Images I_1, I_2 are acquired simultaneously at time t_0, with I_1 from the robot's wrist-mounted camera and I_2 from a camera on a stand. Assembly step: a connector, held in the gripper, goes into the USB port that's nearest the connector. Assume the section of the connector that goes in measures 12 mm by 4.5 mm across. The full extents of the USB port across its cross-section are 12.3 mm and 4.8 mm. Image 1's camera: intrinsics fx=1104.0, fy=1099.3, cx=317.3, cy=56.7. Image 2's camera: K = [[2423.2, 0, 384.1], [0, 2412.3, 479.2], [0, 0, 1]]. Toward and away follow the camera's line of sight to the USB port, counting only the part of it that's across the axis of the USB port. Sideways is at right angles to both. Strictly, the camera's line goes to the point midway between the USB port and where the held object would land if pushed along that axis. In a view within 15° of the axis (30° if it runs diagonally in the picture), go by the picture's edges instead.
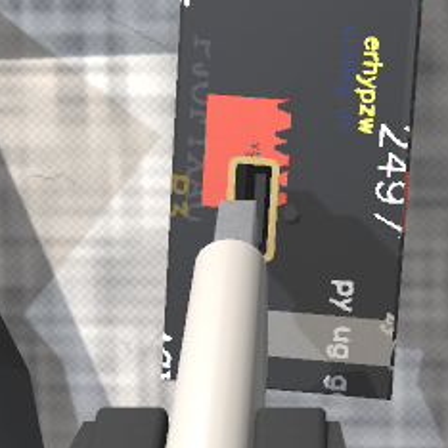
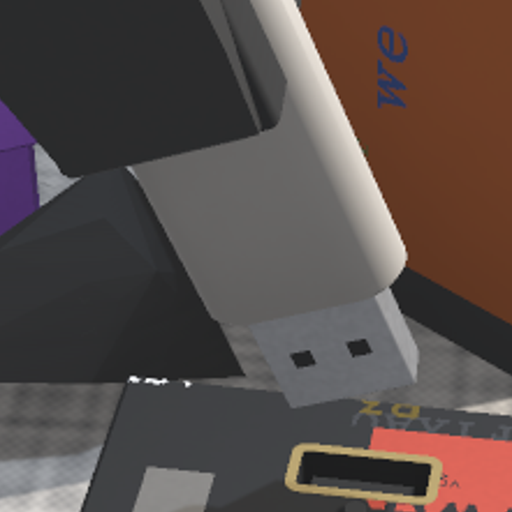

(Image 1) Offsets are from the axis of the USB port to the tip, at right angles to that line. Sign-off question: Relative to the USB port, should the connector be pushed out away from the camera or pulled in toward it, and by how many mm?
In toward the camera, 1 mm

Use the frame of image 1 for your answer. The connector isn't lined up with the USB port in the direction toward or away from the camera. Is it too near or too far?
Too far

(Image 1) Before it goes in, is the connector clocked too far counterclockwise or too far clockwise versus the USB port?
counterclockwise

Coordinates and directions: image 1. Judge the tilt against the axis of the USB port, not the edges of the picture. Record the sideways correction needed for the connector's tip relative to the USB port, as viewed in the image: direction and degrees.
Right, 12°

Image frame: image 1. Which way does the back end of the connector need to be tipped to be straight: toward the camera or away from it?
The back end needs to be tipped toward the camera.
